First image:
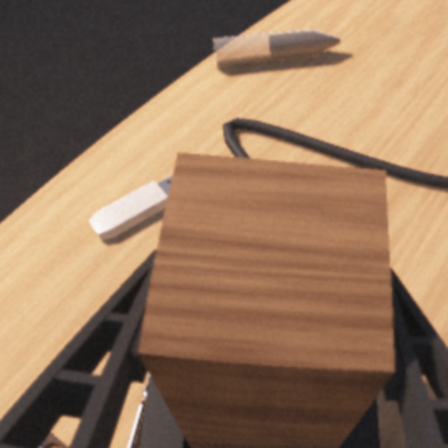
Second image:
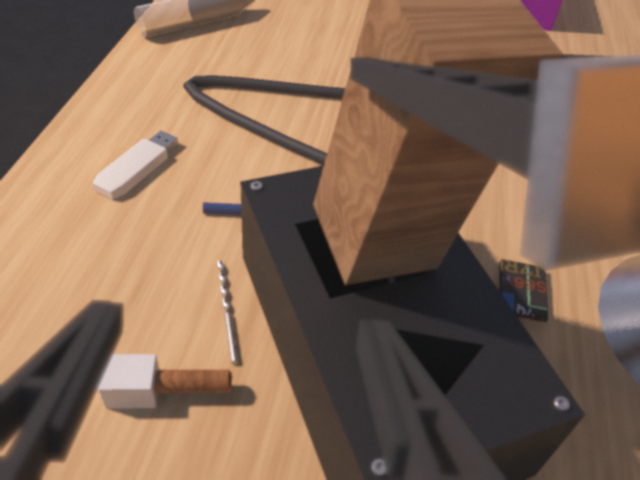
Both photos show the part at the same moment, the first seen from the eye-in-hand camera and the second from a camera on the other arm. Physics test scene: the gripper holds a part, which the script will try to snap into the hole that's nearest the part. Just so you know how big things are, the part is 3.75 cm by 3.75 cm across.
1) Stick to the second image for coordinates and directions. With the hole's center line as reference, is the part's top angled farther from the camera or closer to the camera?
closer

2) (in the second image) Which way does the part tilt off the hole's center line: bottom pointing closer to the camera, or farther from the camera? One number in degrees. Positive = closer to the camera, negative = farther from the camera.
-4

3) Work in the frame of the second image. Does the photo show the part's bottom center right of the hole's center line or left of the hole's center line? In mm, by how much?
5 mm right

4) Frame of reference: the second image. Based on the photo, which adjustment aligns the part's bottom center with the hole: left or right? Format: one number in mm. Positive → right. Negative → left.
-5

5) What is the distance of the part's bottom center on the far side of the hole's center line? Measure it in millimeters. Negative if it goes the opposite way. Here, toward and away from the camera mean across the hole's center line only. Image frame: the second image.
3

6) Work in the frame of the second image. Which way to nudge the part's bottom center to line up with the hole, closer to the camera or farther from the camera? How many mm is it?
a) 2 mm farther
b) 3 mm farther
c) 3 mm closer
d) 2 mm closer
c

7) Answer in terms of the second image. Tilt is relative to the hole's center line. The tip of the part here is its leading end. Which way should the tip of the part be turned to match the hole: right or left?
Right

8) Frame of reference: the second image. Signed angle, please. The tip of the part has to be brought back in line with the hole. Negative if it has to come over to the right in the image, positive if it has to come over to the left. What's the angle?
-7°

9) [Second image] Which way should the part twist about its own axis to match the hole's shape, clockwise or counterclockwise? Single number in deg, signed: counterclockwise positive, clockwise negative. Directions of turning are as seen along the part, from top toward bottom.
2
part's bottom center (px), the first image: (263, 406)
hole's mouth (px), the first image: (245, 411)
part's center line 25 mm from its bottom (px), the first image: (265, 383)
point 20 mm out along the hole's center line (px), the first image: (240, 387)
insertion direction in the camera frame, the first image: [-0.06, 0.68, 0.73]
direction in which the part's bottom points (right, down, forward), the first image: [-0.14, 0.58, 0.80]
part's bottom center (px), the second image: (374, 235)
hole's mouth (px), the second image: (358, 248)
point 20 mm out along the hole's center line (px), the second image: (365, 211)
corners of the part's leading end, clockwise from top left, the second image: (313, 204), (399, 193), (437, 268), (345, 284)
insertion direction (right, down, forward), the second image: [-0.07, 0.67, 0.74]
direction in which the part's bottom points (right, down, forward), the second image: [-0.18, 0.60, 0.78]
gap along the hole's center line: 5 mm
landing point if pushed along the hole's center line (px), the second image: (372, 244)
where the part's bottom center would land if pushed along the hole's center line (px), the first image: (264, 412)

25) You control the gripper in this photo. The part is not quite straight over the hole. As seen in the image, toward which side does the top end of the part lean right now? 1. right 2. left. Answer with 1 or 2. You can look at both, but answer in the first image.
1

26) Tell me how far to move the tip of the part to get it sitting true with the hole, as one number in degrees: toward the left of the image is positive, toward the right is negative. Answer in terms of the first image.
-3°
